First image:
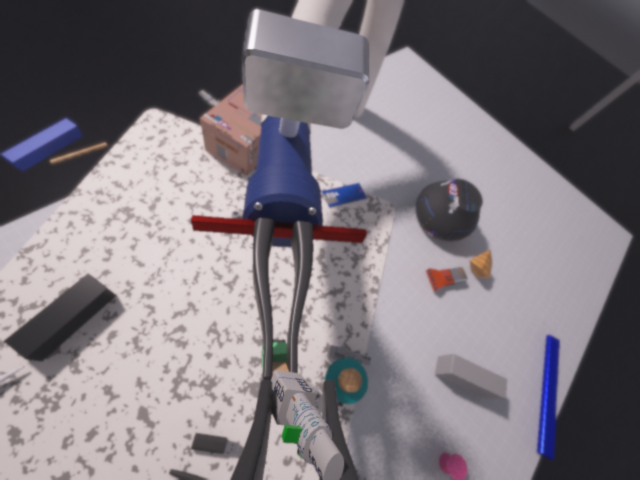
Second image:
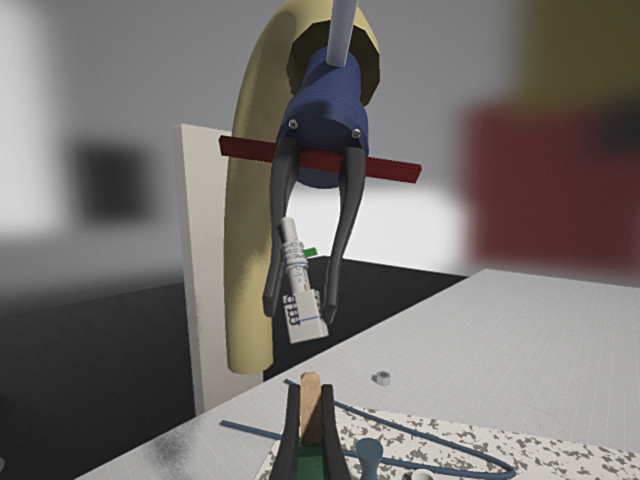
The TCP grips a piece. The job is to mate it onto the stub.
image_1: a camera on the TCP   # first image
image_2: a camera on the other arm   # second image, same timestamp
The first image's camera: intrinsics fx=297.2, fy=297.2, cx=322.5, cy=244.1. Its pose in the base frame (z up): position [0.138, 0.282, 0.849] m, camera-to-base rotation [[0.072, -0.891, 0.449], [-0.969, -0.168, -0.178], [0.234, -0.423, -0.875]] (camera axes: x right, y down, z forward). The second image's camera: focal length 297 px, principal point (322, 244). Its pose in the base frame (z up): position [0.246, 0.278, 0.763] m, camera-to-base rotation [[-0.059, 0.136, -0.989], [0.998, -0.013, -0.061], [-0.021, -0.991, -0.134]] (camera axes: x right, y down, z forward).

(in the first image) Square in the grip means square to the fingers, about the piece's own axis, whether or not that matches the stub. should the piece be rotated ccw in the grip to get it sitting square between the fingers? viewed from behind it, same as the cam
yes

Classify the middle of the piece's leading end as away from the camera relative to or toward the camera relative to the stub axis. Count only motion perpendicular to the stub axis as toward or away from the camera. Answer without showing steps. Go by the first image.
toward

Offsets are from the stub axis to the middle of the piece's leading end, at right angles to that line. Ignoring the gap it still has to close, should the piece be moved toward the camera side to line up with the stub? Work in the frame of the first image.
No

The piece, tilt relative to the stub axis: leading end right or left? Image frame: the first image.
left

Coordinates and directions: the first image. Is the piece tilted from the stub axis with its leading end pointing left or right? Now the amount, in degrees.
8° left

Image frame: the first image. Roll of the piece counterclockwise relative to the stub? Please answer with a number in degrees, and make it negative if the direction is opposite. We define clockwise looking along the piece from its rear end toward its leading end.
-15

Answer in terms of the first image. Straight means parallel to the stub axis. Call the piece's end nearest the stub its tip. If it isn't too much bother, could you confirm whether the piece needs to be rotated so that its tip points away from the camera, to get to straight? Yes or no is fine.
Yes

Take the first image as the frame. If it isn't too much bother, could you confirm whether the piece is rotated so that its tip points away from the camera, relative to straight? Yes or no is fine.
No

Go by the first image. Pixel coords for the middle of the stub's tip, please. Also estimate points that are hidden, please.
(281, 383)

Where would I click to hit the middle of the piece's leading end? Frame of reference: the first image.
(283, 386)

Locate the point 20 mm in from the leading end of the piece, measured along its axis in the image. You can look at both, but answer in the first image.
(298, 412)

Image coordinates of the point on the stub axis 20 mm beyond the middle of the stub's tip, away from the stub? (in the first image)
(285, 400)

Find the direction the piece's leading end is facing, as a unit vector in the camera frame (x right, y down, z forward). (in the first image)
[-0.39, -0.01, 0.92]

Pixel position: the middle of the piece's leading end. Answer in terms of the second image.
(310, 339)

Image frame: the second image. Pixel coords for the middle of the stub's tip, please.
(310, 373)

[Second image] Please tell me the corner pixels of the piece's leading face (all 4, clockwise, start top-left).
(289, 344), (299, 341), (328, 335), (322, 336)

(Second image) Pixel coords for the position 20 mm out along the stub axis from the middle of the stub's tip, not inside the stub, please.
(309, 319)

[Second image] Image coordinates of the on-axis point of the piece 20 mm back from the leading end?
(300, 288)

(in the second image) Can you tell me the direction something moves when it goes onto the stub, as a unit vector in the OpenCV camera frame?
[0.02, 0.98, -0.18]

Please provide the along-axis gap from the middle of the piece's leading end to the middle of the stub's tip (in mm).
12.7

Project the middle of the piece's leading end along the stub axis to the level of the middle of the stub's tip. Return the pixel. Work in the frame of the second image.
(310, 374)

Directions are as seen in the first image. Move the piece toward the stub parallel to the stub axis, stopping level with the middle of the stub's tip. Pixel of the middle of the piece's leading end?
(281, 377)
